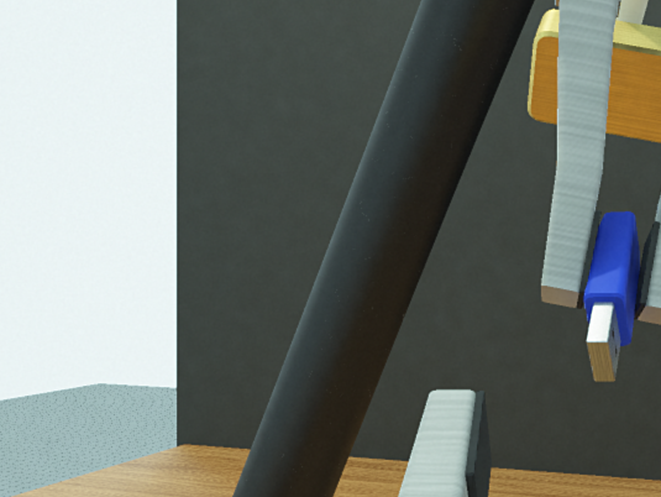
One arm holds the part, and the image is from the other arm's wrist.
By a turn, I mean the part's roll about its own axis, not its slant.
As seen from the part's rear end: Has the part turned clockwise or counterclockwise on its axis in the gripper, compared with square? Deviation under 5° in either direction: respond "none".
clockwise
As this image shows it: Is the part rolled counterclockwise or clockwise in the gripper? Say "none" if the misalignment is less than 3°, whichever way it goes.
counterclockwise
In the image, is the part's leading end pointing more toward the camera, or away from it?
toward
